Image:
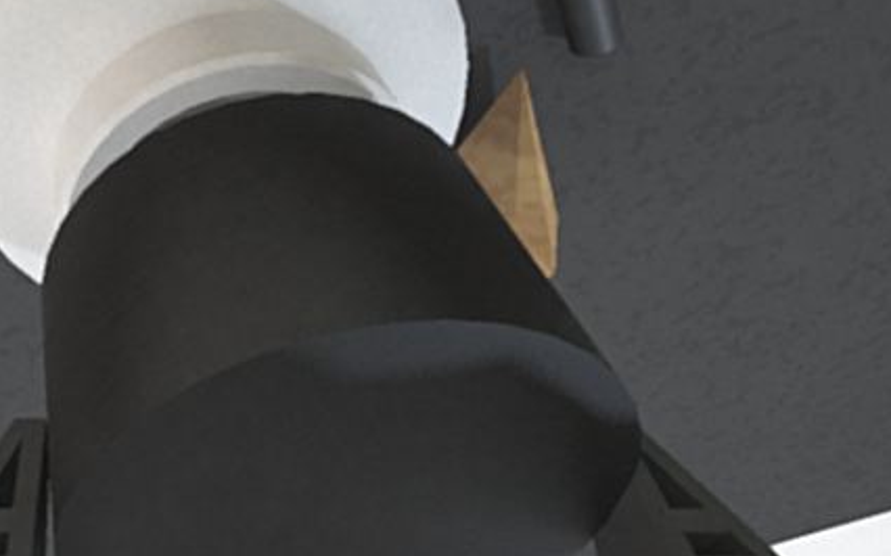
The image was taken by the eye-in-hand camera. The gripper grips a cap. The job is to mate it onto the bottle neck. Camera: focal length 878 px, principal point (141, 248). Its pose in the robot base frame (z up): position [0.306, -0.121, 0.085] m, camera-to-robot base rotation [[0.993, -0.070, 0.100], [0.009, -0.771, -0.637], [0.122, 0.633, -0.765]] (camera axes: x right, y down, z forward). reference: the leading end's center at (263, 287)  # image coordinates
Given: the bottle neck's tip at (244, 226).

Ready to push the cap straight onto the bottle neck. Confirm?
Not yet. Move the cap 0.6 mm closer to the camera. Then guide it straight on.
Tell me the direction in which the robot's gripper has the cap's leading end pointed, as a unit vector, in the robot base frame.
[0.00, 0.00, -1.00]
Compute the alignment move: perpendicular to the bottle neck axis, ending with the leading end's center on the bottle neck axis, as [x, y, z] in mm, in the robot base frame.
[0.0, 0.6, 0.0]
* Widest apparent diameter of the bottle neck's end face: 363 px
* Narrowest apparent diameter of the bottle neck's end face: 275 px
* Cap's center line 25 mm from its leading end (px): (333, 490)
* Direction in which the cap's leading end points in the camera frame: [-0.12, -0.64, 0.76]
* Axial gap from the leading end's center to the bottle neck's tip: 9.5 mm
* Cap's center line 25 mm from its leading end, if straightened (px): (333, 490)
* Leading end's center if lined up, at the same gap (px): (264, 282)
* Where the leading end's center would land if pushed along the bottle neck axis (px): (244, 230)
